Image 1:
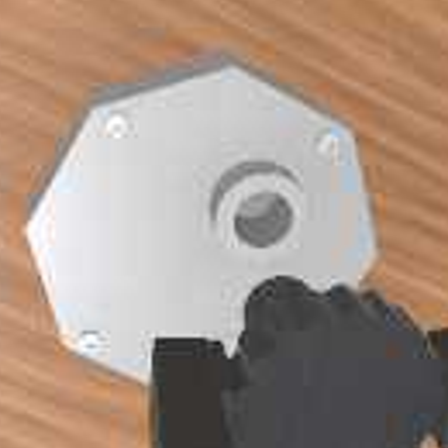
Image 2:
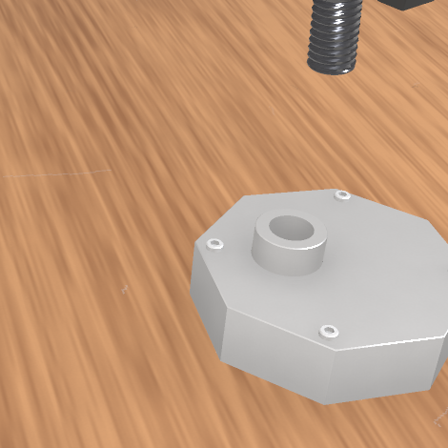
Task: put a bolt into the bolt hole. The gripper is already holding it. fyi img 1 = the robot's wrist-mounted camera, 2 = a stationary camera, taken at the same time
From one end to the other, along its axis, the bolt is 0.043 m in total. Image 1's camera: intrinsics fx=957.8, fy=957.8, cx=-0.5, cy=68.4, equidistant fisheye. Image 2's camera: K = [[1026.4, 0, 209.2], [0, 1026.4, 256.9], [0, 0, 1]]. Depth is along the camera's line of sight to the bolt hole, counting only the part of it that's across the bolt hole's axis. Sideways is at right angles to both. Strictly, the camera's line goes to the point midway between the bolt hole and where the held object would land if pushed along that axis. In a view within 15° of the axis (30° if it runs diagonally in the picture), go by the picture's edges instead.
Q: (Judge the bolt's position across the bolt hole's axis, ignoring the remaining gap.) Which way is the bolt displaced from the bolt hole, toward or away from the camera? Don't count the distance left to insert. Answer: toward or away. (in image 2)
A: toward
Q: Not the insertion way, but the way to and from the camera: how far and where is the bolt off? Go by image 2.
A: 14.7 mm too close to the camera
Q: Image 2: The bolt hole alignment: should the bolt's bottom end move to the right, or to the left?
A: Left
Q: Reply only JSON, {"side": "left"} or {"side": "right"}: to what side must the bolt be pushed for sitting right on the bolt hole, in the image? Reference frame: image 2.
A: {"side": "left"}
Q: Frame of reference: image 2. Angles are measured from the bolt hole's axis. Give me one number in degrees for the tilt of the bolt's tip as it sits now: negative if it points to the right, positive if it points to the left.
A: -4°
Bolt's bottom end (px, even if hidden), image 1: (278, 309)
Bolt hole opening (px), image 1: (263, 219)
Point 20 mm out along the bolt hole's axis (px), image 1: (278, 248)
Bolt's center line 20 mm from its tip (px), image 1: (303, 352)
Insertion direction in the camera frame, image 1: [0.06, -0.22, 0.97]
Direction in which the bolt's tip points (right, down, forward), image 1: [0.02, -0.17, 0.98]
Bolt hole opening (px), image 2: (291, 227)
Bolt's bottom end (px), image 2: (330, 65)
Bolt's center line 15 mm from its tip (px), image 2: (335, 21)
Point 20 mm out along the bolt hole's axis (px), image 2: (299, 182)
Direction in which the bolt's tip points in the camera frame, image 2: [-0.03, 0.82, 0.58]
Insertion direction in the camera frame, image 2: [-0.09, 0.82, 0.57]
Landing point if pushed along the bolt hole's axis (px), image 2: (298, 251)
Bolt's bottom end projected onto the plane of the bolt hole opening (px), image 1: (224, 188)
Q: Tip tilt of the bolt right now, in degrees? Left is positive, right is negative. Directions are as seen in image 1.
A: +4°
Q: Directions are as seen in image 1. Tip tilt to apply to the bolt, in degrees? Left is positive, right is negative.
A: -4°
